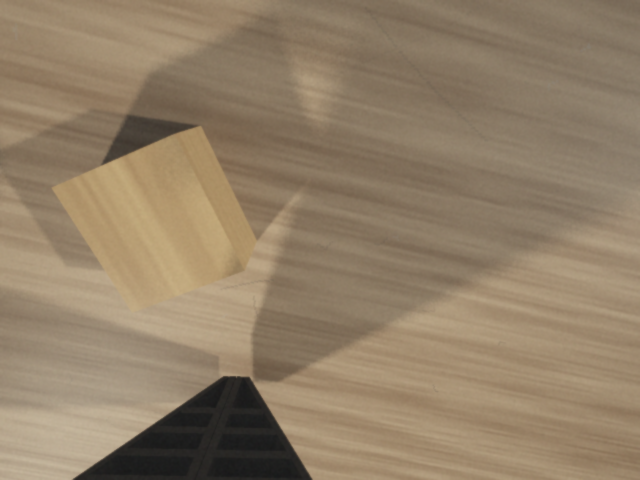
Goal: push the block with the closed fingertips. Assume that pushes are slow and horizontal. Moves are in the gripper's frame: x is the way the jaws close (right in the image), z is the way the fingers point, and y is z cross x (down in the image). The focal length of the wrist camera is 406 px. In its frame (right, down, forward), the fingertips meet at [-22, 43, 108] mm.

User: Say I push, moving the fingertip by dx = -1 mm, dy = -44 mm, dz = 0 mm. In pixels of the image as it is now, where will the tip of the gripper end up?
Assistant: [225, 247]

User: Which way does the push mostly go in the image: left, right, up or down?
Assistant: up

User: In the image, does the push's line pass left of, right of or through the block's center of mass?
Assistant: Right of it

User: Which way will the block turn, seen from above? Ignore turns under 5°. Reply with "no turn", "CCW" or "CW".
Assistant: CCW

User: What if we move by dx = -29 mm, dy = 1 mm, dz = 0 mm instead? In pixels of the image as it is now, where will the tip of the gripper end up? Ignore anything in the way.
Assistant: [129, 400]
